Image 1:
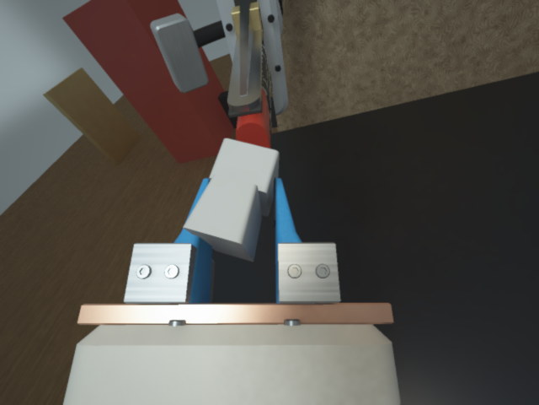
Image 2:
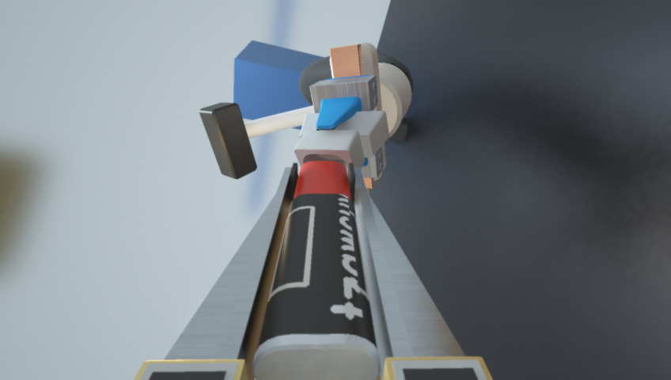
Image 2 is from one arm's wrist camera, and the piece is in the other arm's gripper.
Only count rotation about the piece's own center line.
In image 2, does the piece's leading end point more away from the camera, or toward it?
toward
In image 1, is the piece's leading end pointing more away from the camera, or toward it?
away
